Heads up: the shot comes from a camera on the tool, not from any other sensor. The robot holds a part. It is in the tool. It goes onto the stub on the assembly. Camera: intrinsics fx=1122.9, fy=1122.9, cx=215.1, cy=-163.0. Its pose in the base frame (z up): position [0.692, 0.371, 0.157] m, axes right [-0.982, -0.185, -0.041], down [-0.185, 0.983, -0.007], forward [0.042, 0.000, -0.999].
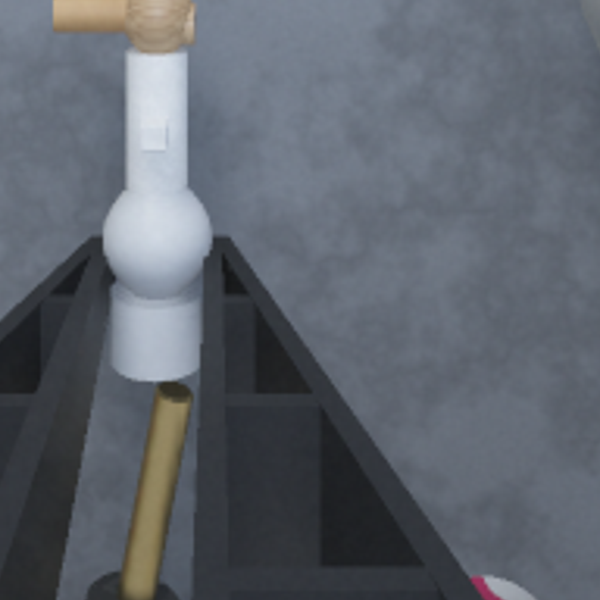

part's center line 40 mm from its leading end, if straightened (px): (214, 58)
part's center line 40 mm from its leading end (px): (157, 53)
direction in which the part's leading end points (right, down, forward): [0.00, 1.00, 0.00]
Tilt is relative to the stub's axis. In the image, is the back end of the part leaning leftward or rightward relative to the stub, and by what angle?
Leftward, 11°
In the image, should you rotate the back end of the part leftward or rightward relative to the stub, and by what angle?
Rightward, 11°
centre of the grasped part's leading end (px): (157, 360)
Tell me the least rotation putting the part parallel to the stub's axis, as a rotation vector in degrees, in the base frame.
[0, 0, -11]
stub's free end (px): (174, 389)
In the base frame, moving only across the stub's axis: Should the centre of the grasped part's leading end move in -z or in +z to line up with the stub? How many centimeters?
+z, 0.03 cm
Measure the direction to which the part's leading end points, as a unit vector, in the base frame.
[-0.18, 0.98, -0.01]
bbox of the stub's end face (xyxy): [155, 379, 194, 400]
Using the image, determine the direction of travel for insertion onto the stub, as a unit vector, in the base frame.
[0.00, 1.00, 0.00]
